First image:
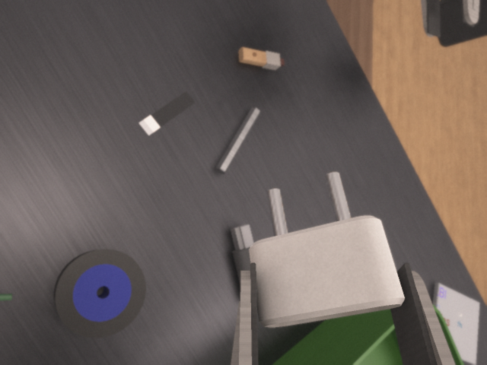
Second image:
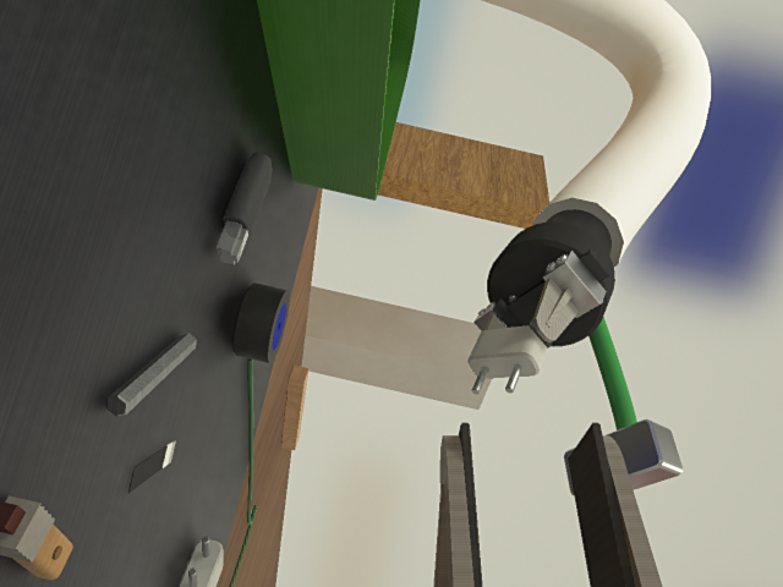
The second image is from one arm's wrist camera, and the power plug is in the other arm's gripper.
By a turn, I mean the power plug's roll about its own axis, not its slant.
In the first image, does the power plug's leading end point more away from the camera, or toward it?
away
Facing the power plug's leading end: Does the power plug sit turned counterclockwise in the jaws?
no
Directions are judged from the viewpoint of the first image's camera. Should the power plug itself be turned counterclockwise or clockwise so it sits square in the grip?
clockwise
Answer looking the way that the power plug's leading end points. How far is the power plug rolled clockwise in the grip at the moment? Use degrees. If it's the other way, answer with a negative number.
-22
